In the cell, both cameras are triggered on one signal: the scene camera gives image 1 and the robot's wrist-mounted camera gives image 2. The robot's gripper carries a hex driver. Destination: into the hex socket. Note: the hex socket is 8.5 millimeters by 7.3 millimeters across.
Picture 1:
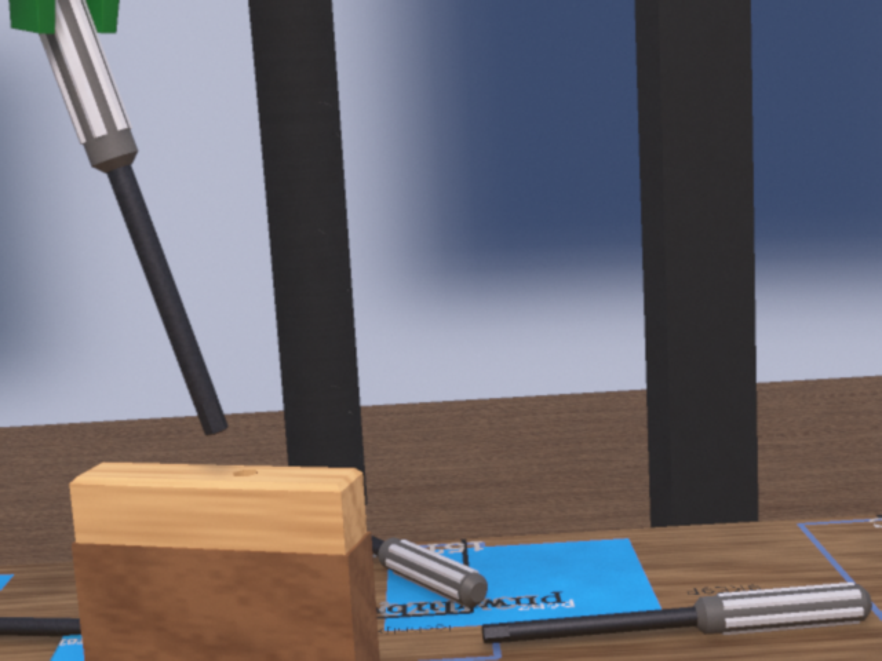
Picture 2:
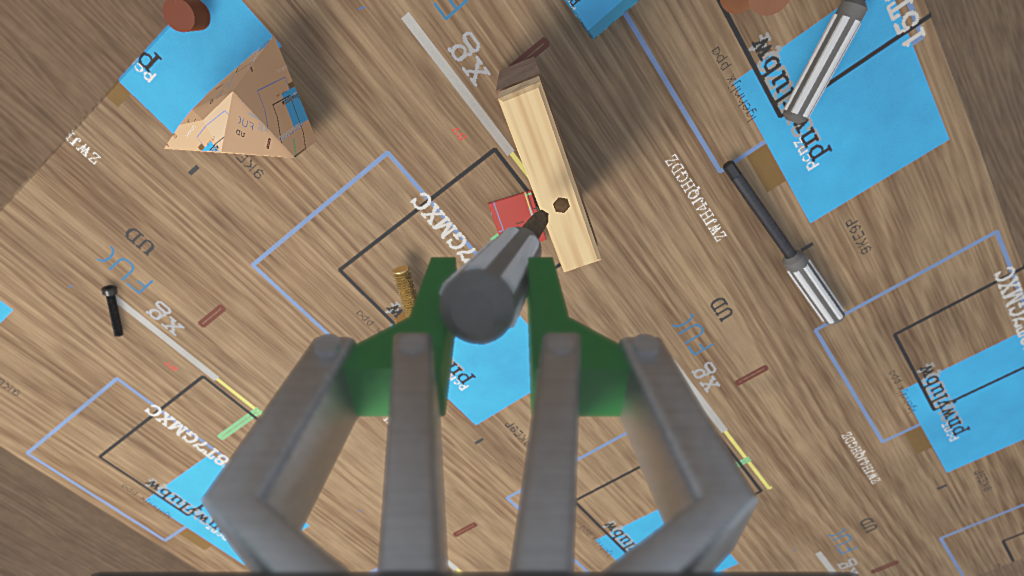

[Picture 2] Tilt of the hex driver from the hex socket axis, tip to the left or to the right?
Right
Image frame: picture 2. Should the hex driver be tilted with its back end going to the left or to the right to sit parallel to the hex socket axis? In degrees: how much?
5 degrees right
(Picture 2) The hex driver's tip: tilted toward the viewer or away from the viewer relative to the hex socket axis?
Away
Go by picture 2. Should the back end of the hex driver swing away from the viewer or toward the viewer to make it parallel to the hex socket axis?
Away
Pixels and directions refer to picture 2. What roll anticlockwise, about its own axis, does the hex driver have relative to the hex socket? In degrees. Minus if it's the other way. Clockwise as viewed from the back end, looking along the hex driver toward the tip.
-21
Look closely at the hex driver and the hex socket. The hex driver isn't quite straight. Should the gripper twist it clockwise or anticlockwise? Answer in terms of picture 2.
anticlockwise
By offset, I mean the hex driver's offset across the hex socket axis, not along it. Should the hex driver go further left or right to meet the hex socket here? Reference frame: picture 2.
right
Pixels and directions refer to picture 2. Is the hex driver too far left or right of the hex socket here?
left
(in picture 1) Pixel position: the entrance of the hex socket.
[245, 473]
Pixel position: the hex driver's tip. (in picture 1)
[217, 432]
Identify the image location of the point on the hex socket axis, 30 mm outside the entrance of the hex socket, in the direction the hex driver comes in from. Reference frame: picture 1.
[236, 378]
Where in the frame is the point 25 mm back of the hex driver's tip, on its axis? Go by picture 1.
[188, 354]
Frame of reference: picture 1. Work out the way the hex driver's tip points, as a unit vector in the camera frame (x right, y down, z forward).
[0.33, 0.94, 0.13]
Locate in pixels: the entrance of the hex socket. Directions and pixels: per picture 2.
[561, 205]
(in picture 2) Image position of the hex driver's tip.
[541, 217]
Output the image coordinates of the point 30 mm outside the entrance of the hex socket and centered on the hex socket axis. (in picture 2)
[567, 228]
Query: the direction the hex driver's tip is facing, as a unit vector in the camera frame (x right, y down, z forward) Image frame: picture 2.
[0.13, -0.24, 0.96]
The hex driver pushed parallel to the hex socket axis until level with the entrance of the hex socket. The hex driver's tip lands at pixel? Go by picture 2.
[539, 206]
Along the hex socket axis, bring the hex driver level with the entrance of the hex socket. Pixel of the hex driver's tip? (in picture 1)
[221, 482]
